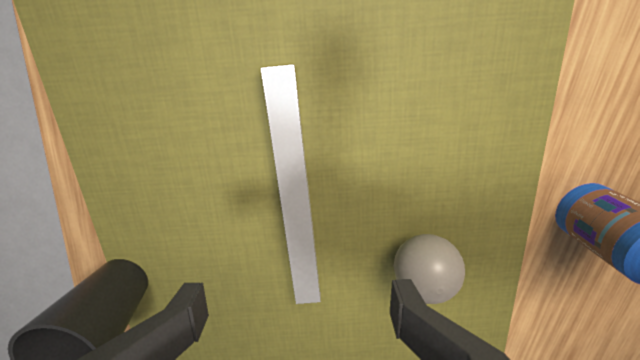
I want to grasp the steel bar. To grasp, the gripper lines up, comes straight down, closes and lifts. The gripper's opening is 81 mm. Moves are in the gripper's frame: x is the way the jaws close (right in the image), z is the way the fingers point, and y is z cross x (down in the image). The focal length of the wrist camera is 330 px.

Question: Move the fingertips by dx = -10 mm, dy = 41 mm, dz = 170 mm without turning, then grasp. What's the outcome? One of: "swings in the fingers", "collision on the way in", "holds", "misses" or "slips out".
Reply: holds
